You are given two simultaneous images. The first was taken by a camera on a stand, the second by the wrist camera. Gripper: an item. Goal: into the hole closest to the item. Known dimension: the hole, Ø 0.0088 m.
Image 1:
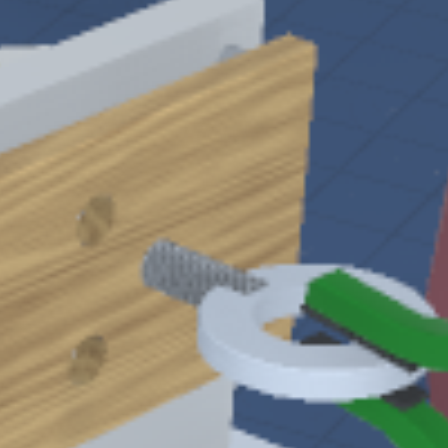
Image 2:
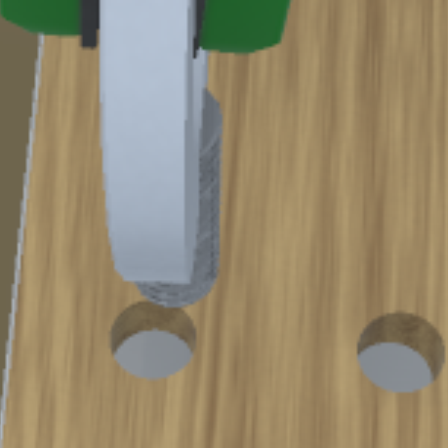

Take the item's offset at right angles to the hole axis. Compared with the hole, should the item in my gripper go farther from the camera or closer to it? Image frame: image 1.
It should go closer to the camera.
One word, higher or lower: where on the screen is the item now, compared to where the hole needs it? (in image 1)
lower
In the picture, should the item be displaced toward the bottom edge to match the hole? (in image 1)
No
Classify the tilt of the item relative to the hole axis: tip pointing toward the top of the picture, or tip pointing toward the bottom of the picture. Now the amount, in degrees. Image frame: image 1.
2.2° down
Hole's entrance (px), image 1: [95, 220]
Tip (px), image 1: [156, 262]
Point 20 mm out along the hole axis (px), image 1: [191, 266]
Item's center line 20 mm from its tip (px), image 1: [256, 304]
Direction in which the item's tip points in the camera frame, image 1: [-0.74, -0.36, 0.57]
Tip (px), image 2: [175, 270]
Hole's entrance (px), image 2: [153, 338]
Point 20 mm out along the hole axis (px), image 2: [151, 222]
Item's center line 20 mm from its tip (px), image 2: [169, 119]
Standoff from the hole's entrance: 13 mm
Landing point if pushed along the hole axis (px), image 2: [173, 341]
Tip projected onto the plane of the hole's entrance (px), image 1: [94, 233]
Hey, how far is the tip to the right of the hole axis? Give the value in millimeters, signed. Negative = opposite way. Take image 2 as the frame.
2
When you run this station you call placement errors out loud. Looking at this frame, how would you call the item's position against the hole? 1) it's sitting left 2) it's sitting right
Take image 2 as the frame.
2
